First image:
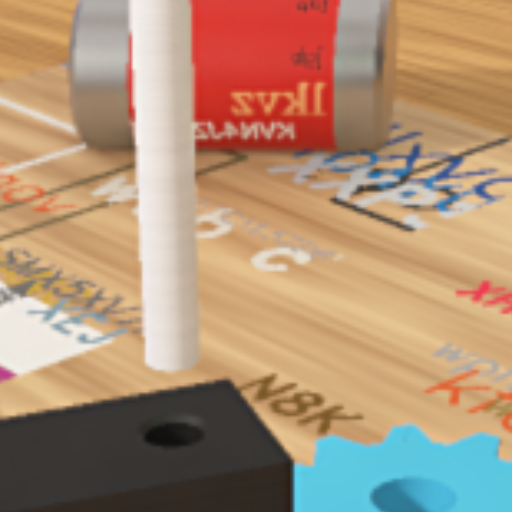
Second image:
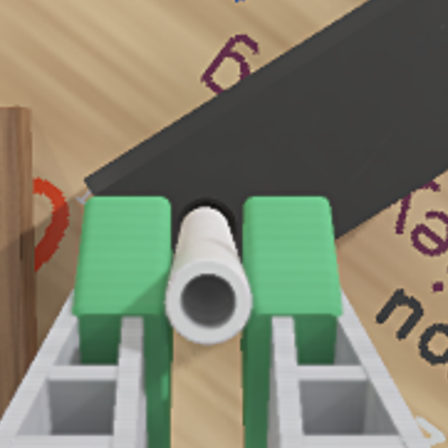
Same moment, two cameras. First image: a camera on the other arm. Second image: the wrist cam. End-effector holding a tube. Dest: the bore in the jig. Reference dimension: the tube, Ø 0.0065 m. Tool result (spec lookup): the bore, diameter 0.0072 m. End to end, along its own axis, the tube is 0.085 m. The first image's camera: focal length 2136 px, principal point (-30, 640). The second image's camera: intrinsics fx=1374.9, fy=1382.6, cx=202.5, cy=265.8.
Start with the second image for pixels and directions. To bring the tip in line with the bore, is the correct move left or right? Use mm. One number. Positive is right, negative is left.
0
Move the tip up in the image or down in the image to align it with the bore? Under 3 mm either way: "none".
none
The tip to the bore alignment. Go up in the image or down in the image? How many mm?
0 mm
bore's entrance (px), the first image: (173, 430)
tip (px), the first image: (173, 359)
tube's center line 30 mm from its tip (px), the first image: (164, 111)
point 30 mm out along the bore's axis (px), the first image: (165, 193)
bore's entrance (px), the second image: (206, 228)
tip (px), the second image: (204, 231)
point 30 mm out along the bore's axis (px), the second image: (207, 243)
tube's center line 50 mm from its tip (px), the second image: (206, 262)
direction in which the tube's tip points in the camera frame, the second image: [0.00, -0.09, 1.00]
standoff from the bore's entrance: 10 mm
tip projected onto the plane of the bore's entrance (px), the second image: (204, 227)
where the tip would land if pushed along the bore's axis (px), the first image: (175, 431)
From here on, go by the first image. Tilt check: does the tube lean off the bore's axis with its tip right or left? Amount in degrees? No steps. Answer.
0°
